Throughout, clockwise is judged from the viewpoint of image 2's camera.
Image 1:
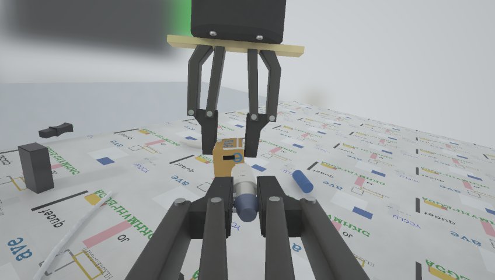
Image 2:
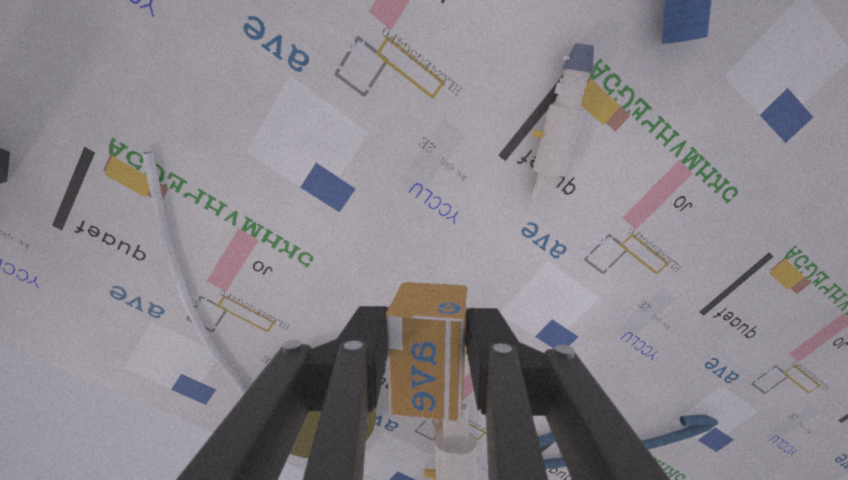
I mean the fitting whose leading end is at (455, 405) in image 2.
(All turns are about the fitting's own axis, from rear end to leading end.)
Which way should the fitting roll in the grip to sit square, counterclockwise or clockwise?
counterclockwise
